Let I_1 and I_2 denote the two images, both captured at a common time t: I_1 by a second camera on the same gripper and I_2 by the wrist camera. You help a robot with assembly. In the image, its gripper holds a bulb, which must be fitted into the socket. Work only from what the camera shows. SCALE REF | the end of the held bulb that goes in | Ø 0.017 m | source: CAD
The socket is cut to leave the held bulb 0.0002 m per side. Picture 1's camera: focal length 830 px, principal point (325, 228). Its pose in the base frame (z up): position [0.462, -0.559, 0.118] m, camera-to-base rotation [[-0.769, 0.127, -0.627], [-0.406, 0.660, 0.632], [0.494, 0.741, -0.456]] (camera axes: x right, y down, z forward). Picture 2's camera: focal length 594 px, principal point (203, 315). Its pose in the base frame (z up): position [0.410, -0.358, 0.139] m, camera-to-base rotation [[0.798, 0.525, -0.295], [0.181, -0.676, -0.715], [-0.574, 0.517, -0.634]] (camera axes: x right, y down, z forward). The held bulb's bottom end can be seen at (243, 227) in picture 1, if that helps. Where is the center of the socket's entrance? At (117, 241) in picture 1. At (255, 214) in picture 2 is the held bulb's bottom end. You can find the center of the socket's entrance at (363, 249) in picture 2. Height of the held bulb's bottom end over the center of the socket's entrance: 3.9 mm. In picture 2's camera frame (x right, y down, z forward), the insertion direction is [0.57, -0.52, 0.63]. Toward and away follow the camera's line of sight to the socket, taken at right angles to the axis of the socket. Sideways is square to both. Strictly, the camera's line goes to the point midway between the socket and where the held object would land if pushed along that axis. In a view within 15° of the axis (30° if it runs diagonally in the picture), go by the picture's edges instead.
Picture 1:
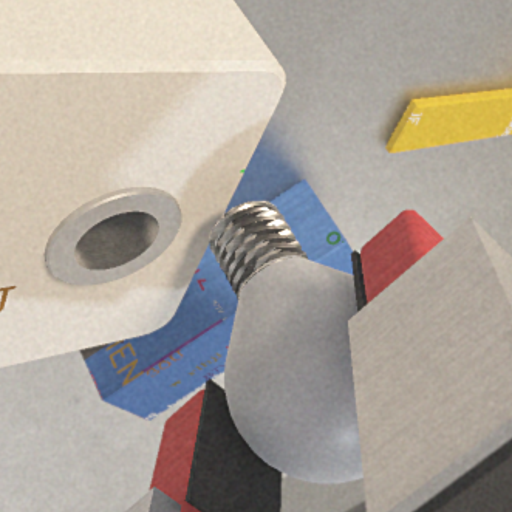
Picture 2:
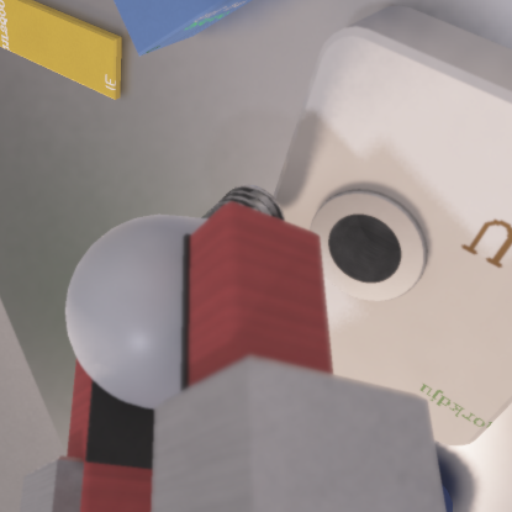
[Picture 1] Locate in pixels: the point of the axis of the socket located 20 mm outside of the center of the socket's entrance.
(158, 321)
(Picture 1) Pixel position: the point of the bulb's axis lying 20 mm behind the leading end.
(284, 298)
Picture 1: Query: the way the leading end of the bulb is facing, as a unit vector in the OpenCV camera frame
[-0.45, -0.70, 0.55]
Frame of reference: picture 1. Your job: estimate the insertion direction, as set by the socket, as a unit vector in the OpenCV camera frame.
[-0.49, -0.74, 0.46]
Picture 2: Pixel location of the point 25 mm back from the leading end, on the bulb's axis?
(201, 272)
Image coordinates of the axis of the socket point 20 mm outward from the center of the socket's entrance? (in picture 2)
(324, 292)
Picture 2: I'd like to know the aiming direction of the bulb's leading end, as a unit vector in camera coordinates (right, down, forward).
[0.52, -0.60, 0.61]
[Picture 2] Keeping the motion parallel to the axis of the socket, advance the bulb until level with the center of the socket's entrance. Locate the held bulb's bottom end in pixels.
(263, 207)
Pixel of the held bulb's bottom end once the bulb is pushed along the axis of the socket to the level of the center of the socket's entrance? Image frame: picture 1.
(235, 213)
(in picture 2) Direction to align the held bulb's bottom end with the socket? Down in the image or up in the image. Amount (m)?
0.023 m down
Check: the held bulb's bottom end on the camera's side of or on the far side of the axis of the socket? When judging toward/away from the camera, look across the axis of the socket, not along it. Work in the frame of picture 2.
far side
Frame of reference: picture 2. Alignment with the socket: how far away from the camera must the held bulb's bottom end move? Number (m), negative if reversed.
-0.013
